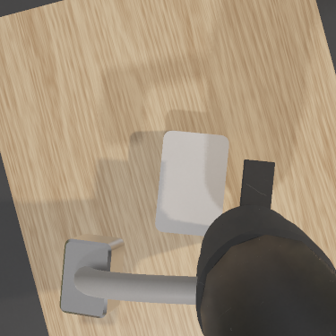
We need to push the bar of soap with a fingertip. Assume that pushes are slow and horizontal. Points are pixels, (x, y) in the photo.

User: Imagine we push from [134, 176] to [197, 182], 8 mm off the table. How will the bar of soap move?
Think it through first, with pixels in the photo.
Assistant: In the photo, it goes mostly right.
The center of mass is at [192, 182].
The push's line passes through the center of mass.
Pushing right, through the center of mass, slides it with almost no turn.
Answer: It slides along with almost no turn.
